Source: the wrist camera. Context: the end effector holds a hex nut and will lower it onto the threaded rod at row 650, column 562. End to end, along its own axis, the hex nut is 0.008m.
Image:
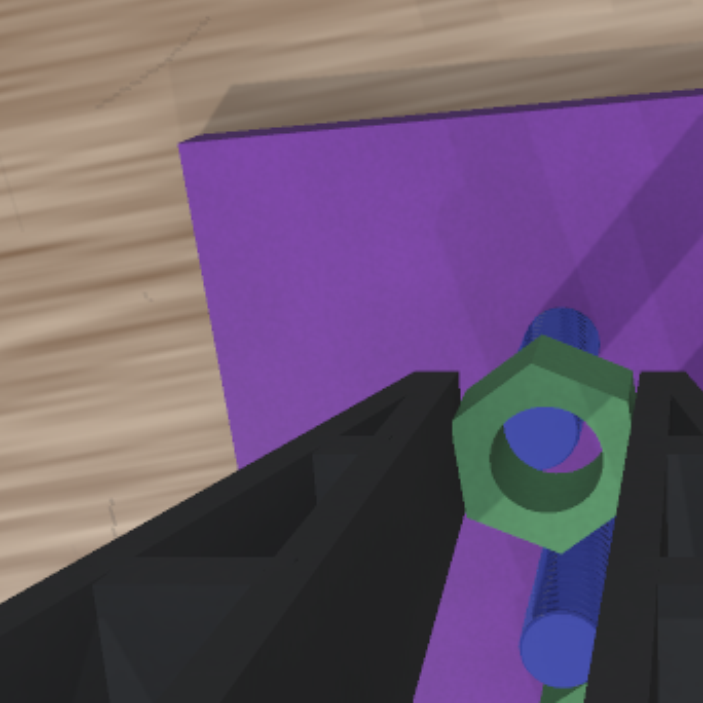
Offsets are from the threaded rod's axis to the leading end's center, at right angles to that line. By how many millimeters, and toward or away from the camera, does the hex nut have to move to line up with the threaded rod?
31.1 mm away from the camera.
